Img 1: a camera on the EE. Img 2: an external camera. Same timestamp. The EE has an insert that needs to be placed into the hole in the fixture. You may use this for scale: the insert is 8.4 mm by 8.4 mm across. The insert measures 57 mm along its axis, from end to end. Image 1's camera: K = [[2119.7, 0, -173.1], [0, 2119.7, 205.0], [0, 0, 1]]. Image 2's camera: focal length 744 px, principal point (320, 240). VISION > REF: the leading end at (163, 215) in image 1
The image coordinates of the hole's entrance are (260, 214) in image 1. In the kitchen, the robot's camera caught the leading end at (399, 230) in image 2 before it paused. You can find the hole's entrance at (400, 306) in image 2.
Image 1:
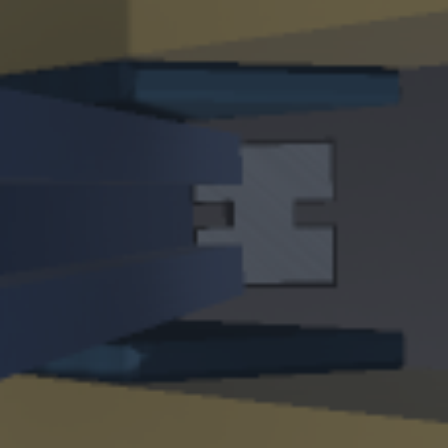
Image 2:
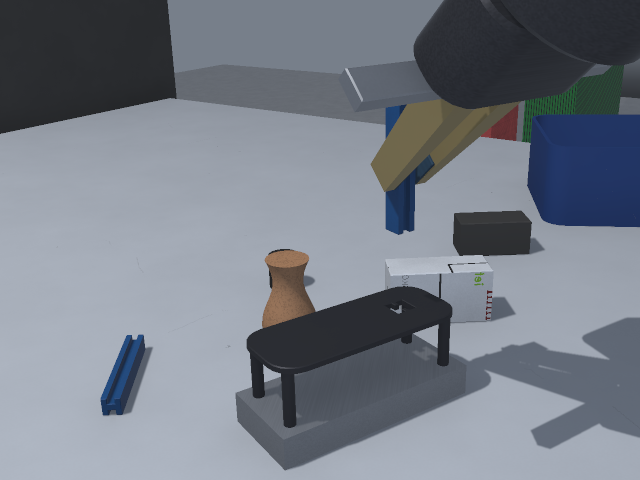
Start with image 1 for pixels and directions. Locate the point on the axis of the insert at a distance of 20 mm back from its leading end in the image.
(88, 220)
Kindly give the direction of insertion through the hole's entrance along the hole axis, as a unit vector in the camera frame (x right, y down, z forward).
[0.32, 0.00, 0.95]
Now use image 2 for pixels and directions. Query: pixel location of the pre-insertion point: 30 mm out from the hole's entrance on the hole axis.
(401, 240)
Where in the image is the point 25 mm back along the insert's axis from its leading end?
(400, 171)
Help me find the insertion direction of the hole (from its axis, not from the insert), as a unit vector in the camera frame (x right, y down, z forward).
[0.03, 0.93, 0.36]
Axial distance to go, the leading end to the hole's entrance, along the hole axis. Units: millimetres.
34.2 mm
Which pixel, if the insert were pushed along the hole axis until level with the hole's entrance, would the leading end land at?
(399, 305)
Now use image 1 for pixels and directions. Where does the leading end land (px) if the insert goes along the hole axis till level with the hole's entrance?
(248, 213)
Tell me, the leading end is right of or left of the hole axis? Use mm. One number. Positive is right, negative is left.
-0.8
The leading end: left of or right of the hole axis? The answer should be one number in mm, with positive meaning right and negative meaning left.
-0.8
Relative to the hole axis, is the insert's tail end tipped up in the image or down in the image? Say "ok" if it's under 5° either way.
ok
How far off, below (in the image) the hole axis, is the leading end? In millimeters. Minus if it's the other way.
0.0
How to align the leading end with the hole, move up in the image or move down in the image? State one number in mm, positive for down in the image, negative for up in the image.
0.0
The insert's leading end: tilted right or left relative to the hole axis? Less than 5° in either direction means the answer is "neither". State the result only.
neither
